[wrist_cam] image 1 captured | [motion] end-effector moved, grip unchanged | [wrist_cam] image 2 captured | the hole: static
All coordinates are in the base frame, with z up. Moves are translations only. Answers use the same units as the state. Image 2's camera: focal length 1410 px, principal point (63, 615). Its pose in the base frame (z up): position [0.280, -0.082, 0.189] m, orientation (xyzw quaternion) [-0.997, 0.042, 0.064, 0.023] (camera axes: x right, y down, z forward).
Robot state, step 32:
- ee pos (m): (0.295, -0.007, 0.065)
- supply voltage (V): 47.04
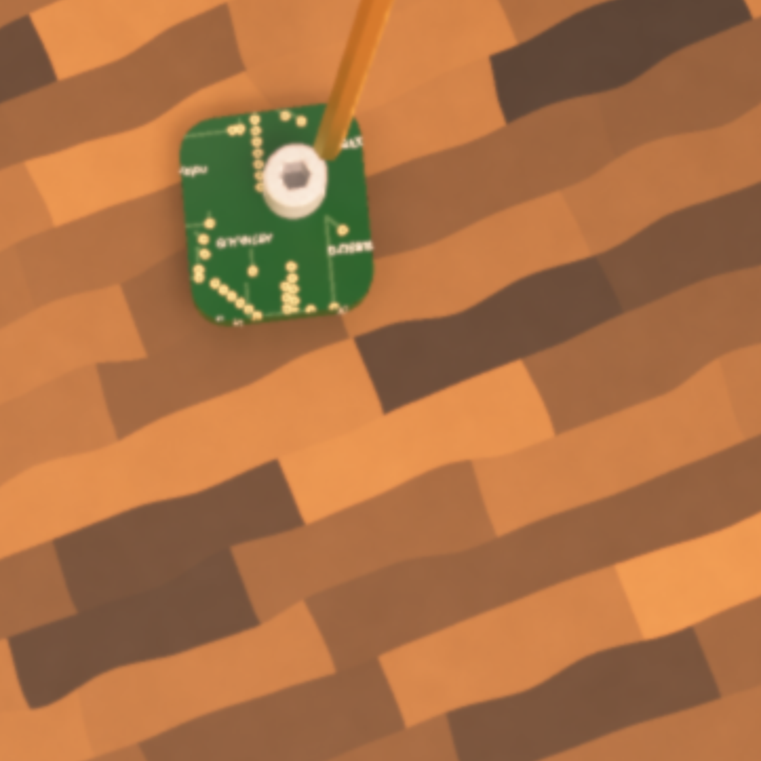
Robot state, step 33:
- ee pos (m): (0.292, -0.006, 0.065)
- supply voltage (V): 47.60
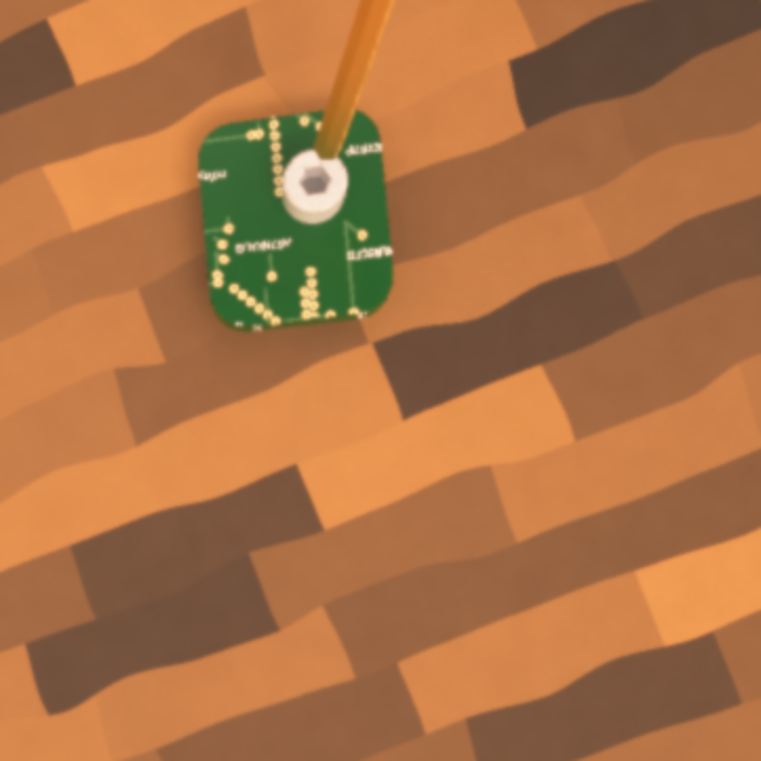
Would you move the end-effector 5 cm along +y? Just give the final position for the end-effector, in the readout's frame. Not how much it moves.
(0.292, 0.044, 0.065)
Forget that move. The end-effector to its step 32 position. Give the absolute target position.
(0.295, -0.007, 0.065)
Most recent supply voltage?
47.60 V
